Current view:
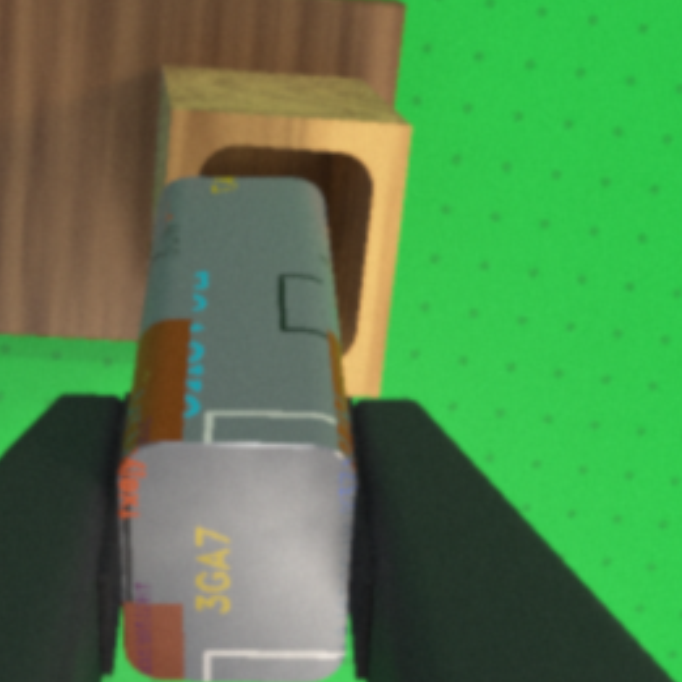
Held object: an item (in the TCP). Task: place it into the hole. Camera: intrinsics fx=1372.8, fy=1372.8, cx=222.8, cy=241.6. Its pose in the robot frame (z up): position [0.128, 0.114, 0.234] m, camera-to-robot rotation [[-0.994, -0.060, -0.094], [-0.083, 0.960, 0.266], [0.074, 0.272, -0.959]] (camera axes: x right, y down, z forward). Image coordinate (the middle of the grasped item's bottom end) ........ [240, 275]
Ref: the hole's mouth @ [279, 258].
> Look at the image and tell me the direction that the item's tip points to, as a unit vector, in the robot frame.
[-0.08, -0.19, -0.98]
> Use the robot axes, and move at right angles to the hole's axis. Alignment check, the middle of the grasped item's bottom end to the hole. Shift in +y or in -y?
-y
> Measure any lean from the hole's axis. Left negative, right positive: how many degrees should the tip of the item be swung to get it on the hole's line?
-8°
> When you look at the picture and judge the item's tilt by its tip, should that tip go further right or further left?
The tip should go further left.
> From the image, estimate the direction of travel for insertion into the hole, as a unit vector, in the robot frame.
[0.00, 0.00, -1.00]
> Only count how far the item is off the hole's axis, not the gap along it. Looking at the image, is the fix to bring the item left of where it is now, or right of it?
The fix is to bring it right.
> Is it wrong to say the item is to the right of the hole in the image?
Yes
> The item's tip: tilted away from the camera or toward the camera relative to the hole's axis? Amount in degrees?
Toward, 8 deg
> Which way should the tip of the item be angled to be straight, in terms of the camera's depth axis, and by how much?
Away from the camera, 8°
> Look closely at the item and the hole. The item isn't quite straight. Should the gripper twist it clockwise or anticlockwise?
clockwise
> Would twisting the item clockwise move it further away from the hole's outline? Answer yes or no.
No
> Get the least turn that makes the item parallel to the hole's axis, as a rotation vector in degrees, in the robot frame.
[11, -4, 0]
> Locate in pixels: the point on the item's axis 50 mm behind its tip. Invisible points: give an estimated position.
[236, 500]
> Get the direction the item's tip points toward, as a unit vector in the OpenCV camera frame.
[0.02, -0.45, 0.89]
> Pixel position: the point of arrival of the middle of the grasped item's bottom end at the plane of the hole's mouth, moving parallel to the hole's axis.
[236, 261]
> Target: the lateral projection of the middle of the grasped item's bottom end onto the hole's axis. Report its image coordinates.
[284, 271]
